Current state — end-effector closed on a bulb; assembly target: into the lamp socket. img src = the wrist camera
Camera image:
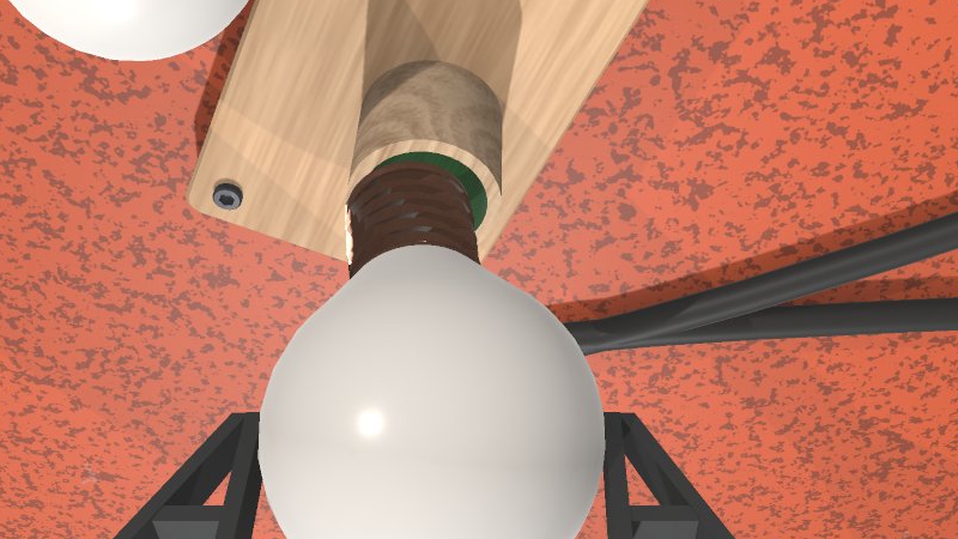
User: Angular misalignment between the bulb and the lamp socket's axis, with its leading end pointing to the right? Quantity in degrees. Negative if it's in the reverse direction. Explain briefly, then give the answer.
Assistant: Leading end at (408, 207)
30 mm back along its center line: (431, 420)
If it were straight, that would be at (384, 421)
The difference has a component of 46.6 px to the right
At about 11.1 px/mm, that's 46.6 / 11.1 = 4.2 mm
Its tail end leans asin(4.2 / 30) = 8° that way, so its leading end points to the left
Answer: -8
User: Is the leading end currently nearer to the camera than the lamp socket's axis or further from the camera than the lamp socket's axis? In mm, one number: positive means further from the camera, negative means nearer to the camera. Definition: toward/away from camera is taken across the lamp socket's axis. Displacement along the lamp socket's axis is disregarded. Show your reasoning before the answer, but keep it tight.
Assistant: Leading end at (408, 207), lamp socket at (424, 202)
Gap along the axis ≈ 10.9 mm
Pushed straight in, it lands at (414, 147)
Its miss has a component of 52.9 px nearer to the camera
Scale that way ≈ 6.54 px/mm
Offset = 52.9 / 6.54 = 8.1 mm
Answer: -8.1
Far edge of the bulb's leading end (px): (403, 252)
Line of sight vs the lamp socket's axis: 40°
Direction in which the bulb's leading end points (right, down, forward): [-0.14, -0.69, 0.71]
